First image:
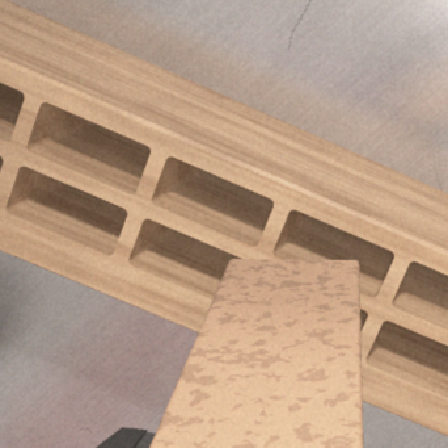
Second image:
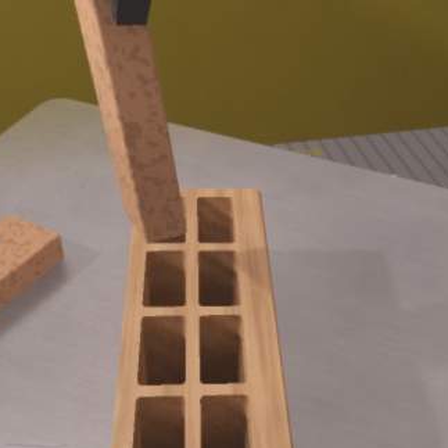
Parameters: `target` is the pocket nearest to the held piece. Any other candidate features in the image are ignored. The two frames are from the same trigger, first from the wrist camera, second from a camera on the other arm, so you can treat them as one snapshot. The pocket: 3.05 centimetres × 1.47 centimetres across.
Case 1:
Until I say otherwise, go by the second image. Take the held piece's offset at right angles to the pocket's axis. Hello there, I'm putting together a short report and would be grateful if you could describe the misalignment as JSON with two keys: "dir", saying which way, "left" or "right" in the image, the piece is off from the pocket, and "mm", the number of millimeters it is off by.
{"dir": "left", "mm": 2}

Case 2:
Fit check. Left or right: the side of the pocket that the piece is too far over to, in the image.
Left

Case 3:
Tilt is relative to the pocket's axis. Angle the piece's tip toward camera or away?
away

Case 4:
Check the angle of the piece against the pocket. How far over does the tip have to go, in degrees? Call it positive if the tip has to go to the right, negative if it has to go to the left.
-7.5°

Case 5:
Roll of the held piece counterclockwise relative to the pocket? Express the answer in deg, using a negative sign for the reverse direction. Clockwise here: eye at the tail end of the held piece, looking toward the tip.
18.9

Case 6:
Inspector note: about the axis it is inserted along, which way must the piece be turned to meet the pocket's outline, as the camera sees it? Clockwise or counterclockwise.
clockwise

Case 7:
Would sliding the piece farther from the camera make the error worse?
No

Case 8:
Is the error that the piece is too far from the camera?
No
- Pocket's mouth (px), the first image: (333, 254)
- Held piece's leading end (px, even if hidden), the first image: (294, 286)
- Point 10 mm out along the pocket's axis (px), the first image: (323, 269)
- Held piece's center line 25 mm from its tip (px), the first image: (285, 333)
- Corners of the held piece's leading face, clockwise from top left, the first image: (232, 260), (356, 261), (353, 310), (230, 311)
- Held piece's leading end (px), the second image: (154, 222)
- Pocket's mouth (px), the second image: (165, 277)
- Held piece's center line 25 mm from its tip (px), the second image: (138, 147)
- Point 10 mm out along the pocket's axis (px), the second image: (163, 255)
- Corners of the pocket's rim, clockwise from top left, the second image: (145, 250), (186, 250), (185, 306), (142, 307)
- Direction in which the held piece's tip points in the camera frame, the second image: [0.11, 0.82, 0.56]
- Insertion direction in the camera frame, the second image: [-0.05, 0.71, 0.71]
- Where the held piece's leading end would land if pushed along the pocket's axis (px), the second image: (159, 284)
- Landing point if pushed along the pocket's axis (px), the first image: (324, 242)
